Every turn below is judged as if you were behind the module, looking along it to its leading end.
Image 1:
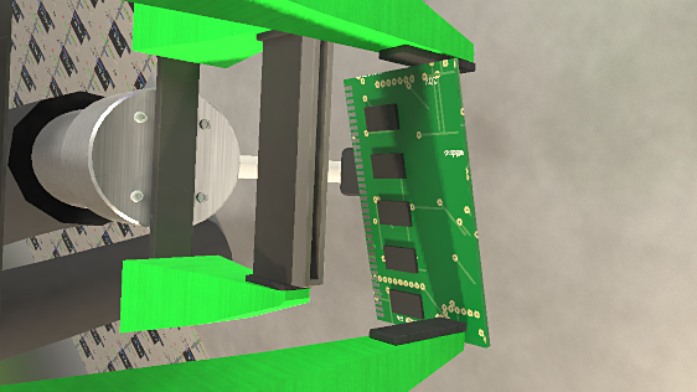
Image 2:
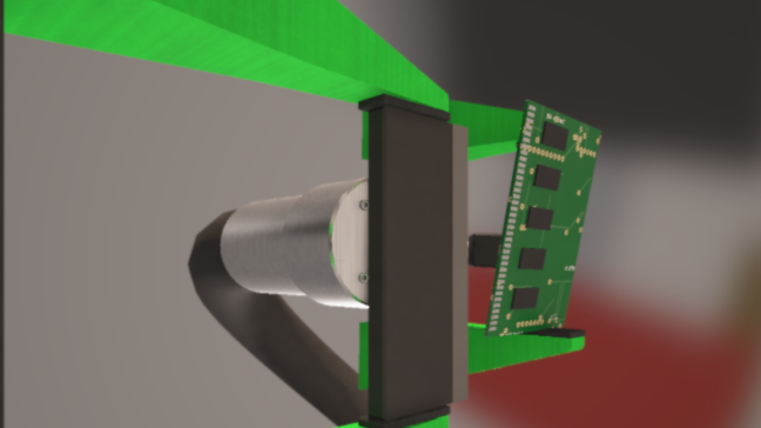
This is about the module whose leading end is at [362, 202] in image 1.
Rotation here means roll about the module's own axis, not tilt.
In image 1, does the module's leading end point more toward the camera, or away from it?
Away
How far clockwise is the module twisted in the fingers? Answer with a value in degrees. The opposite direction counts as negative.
-12
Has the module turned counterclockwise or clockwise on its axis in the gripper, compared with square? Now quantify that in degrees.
Counterclockwise, 12°
